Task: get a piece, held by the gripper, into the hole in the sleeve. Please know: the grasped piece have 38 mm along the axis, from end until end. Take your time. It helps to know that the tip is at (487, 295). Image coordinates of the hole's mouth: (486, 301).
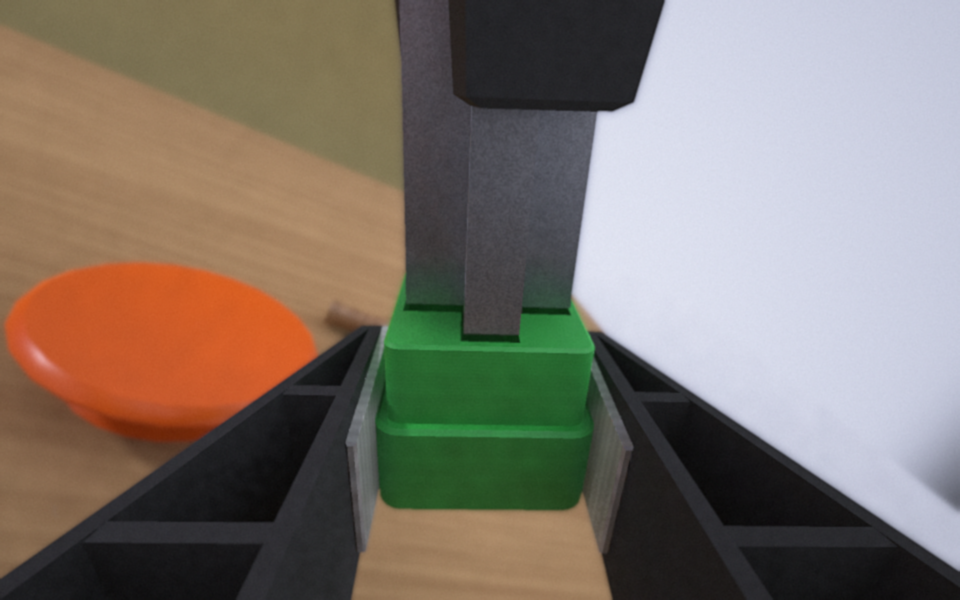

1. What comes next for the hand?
It's lined up and straight, so slide it straight in.

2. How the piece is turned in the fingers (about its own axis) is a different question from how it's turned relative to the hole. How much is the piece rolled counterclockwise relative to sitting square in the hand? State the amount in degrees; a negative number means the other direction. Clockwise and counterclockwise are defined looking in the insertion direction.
-17

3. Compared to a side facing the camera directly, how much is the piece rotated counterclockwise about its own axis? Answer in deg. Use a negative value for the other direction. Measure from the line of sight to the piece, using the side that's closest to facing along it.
4

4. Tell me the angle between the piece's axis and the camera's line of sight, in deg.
65

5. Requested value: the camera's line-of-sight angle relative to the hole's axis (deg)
65

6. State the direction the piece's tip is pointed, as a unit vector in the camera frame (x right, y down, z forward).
[-0.05, 0.90, 0.42]

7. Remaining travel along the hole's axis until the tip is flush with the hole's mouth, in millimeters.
1 mm

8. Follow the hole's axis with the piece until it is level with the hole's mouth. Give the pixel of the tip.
(487, 301)
